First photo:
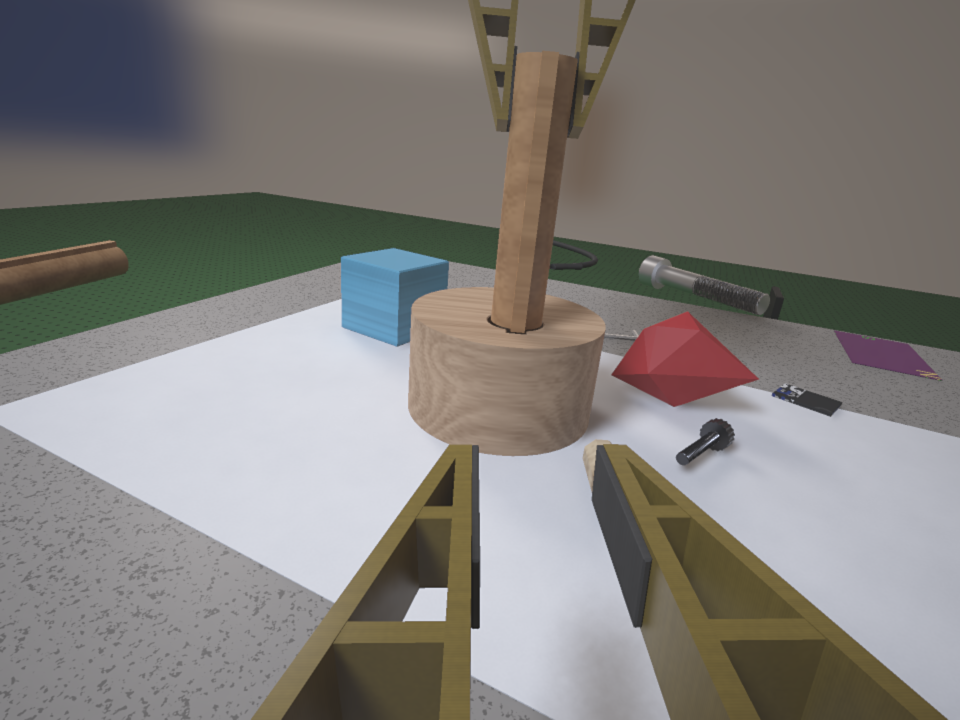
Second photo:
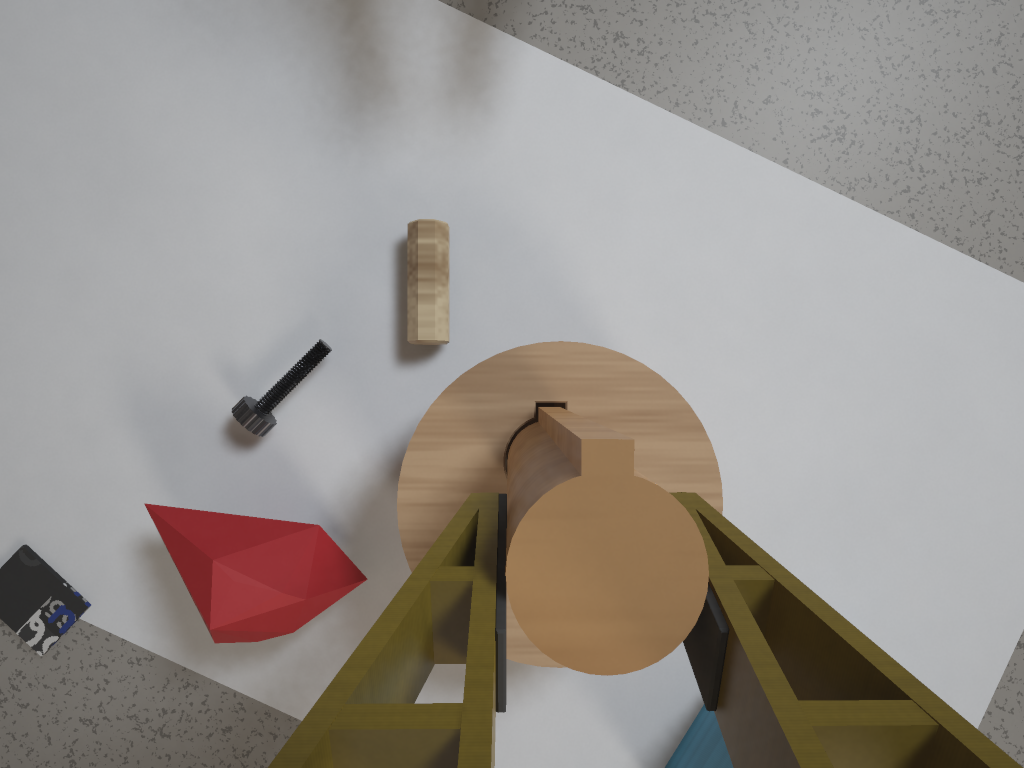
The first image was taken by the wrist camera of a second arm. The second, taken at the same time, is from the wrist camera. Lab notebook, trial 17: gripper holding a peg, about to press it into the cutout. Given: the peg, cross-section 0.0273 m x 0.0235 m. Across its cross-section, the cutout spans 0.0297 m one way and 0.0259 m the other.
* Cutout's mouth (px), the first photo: [515, 321]
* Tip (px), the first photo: [516, 321]
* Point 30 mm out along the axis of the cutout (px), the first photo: [522, 256]
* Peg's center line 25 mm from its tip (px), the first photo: [522, 267]
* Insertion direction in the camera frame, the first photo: [-0.09, 0.92, 0.37]
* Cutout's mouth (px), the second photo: [550, 461]
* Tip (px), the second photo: [549, 461]
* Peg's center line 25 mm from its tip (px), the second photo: [555, 474]
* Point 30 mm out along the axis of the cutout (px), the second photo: [559, 476]
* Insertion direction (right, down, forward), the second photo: [-0.02, 0.00, 1.00]
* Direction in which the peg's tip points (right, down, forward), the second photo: [-0.02, 0.00, 1.00]
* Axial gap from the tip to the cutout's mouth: 0.2 mm
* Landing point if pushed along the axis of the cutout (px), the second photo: [549, 461]
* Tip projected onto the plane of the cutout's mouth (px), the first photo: [516, 321]

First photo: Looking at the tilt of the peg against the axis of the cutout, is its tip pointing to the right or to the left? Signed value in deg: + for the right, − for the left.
0

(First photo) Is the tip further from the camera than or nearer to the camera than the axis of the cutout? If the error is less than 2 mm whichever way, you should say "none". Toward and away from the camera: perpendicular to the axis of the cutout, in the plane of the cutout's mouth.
none

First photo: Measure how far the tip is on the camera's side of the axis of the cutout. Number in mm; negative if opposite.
-0.1

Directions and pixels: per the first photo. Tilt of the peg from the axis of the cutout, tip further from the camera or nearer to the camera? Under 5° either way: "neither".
neither
